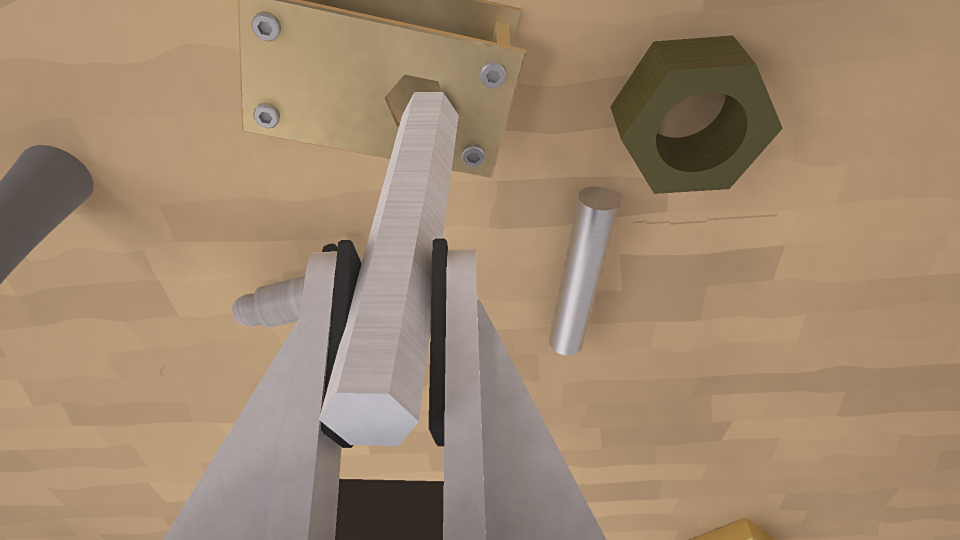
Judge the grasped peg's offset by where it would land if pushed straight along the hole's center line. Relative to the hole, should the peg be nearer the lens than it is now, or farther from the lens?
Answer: Nearer
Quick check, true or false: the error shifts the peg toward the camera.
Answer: False
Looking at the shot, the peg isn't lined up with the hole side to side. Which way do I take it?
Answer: Left
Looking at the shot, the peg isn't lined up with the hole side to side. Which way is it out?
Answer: Right
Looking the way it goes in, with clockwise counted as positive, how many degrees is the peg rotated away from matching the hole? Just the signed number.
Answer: -13
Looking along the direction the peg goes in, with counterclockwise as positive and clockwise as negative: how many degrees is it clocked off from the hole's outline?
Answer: 13°
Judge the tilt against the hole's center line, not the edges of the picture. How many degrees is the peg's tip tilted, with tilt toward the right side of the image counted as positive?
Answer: 2°
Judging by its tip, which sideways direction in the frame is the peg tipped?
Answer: Right
